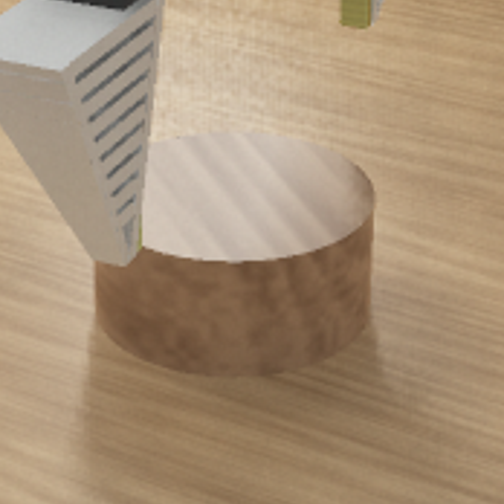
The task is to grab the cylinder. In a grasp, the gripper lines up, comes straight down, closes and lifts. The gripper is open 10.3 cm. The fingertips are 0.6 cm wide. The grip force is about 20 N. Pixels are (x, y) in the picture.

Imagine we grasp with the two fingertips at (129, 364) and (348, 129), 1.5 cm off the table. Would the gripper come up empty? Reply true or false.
false
